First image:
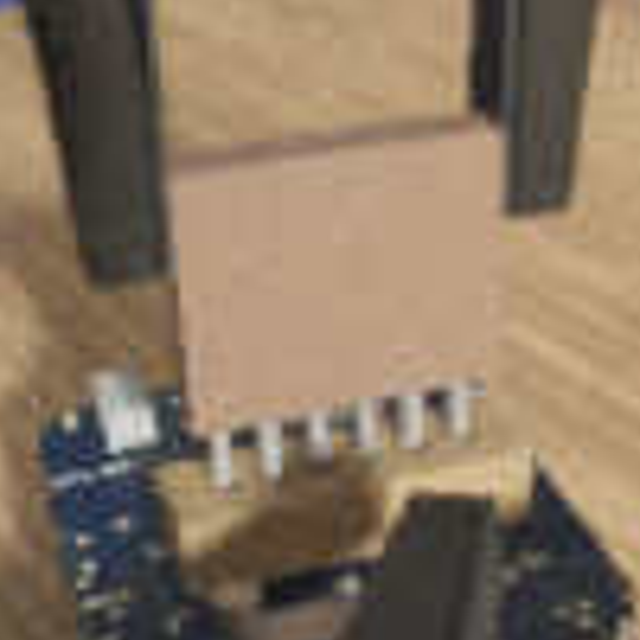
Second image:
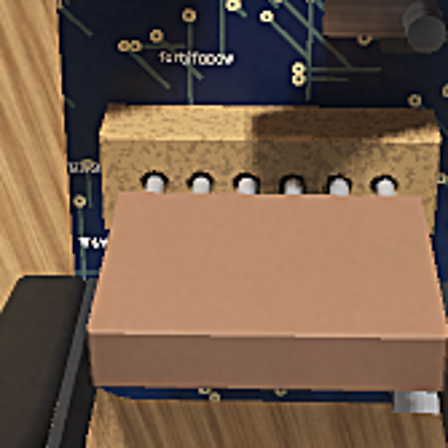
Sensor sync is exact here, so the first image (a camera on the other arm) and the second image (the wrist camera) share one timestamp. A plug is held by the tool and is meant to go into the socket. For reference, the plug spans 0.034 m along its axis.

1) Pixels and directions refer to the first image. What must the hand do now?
It's lined up and straight, so slide it straight in.
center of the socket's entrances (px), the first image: x=344, y=457
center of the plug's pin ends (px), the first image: x=343, y=457
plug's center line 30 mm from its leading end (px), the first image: x=332, y=185
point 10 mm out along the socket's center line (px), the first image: x=339, y=373
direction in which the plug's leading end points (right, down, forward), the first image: [-0.07, 0.84, 0.54]
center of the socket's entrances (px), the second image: x=269, y=186
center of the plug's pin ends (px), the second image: x=270, y=186
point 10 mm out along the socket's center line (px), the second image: x=268, y=229
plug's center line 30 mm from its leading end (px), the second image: x=267, y=334
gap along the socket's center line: 0.2 mm
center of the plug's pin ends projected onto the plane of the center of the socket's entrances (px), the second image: x=270, y=185
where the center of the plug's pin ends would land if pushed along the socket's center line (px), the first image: x=343, y=458
